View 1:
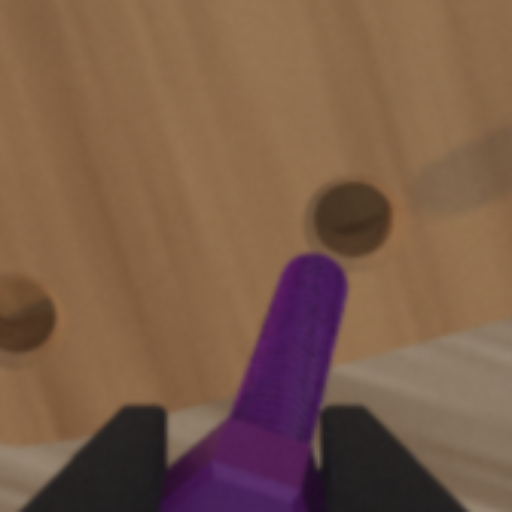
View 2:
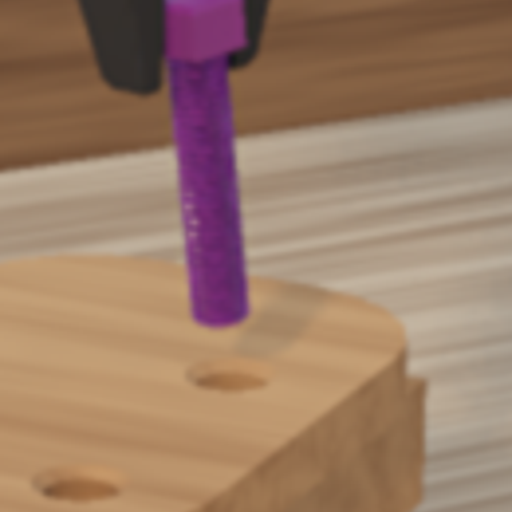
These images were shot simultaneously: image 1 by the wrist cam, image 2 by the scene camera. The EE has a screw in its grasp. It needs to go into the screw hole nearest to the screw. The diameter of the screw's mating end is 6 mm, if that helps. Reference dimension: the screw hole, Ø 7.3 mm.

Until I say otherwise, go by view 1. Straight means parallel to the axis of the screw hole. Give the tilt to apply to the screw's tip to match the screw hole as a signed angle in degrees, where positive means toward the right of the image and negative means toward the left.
-10.9°

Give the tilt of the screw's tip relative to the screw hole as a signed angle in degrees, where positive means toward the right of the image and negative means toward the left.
+10.9°

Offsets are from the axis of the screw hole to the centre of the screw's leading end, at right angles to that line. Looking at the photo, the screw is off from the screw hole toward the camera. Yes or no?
No

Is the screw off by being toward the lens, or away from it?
Away from the lens, 1.5 mm.
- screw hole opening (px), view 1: [354, 224]
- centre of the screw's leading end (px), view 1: [314, 283]
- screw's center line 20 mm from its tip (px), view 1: [276, 408]
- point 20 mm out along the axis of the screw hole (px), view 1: [377, 318]
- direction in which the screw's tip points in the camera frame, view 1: [0.18, -0.23, 0.96]
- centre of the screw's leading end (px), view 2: [221, 315]
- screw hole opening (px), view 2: [231, 374]
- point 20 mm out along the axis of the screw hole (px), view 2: [232, 184]
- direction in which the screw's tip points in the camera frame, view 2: [0.07, 0.84, 0.54]
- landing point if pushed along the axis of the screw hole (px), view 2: [220, 390]
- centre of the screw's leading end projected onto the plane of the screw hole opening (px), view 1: [309, 248]

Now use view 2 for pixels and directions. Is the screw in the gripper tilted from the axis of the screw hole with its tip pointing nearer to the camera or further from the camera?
further

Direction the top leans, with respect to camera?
Toward the camera.

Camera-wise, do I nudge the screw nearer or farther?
farther

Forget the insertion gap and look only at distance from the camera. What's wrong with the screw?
Too close to the camera.
